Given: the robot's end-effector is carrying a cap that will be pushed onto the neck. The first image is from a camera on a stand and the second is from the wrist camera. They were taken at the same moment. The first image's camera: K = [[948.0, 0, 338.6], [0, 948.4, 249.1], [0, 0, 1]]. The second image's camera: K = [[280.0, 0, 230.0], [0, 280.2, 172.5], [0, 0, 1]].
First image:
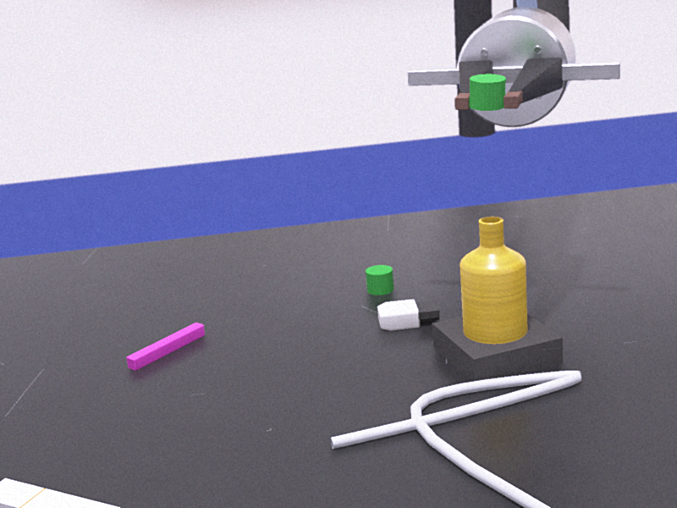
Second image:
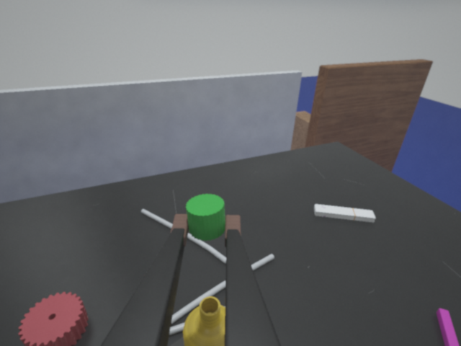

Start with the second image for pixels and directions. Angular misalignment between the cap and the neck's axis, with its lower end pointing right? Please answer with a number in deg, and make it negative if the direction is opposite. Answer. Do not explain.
4
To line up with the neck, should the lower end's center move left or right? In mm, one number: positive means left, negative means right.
0
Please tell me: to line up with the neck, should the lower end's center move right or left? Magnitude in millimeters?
0 mm
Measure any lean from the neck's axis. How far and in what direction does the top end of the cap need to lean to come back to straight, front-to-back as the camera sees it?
4° toward the camera
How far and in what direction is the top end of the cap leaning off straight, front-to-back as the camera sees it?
4° away from the camera
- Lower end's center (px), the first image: (487, 106)
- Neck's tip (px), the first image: (491, 220)
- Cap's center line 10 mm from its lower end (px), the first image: (487, 88)
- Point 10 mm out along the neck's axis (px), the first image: (490, 203)
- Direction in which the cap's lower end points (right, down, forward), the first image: [0.04, 0.91, 0.40]
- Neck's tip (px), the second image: (209, 305)
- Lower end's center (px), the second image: (207, 228)
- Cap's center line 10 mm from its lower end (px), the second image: (206, 213)
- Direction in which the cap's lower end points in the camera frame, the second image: [0.04, 0.88, 0.47]
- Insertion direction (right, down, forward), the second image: [-0.03, 0.86, 0.52]
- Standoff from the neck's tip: 68 mm
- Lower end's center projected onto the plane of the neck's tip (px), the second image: (209, 304)
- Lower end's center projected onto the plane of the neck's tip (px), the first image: (491, 220)
